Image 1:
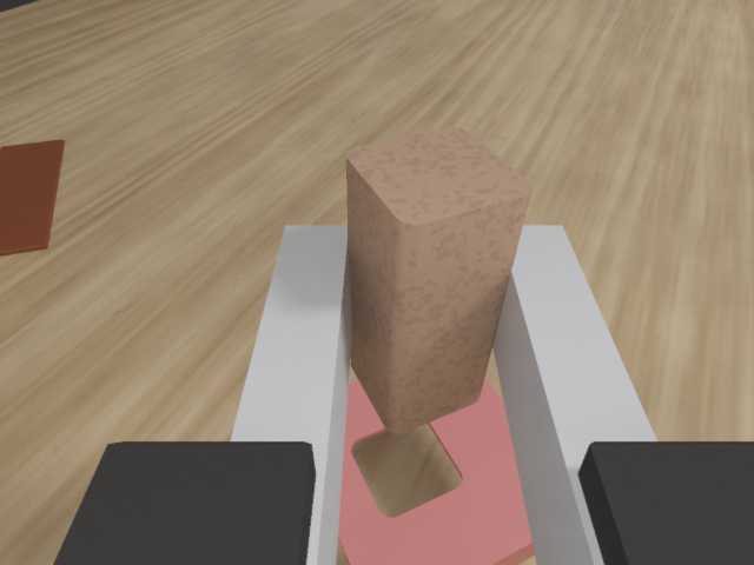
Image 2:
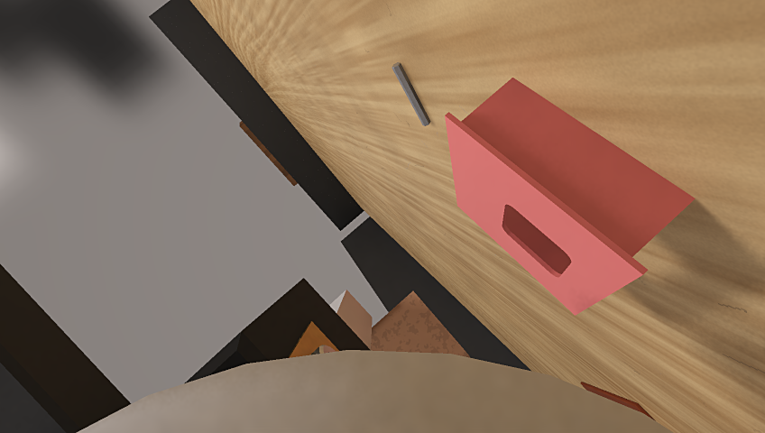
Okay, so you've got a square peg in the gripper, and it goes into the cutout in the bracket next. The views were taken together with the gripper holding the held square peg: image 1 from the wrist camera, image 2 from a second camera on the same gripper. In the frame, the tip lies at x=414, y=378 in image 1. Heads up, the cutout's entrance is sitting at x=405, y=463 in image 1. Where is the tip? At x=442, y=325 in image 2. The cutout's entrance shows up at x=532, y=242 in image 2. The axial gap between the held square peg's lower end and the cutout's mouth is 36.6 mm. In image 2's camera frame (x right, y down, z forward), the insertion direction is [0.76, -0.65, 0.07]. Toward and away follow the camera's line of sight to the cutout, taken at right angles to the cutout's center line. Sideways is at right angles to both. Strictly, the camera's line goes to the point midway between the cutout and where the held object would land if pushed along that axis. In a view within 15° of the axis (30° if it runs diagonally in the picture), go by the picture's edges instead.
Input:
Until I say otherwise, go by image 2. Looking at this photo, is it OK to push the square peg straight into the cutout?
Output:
Yes. It's lined up and straight, so guide it straight in.
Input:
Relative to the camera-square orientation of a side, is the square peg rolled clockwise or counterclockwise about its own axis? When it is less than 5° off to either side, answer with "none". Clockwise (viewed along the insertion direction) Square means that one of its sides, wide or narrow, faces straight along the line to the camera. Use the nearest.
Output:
counterclockwise
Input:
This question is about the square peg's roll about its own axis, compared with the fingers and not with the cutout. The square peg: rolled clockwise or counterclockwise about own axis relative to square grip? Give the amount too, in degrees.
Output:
26° counterclockwise
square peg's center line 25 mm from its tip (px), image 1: x=422, y=295
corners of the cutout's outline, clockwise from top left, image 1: x=346, y=443, x=423, y=412, x=467, y=483, x=385, y=522
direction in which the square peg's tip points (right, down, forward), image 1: [-0.03, 0.73, 0.69]
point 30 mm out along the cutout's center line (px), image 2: x=458, y=309
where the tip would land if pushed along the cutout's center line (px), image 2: x=533, y=242
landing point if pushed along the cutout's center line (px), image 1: x=404, y=463
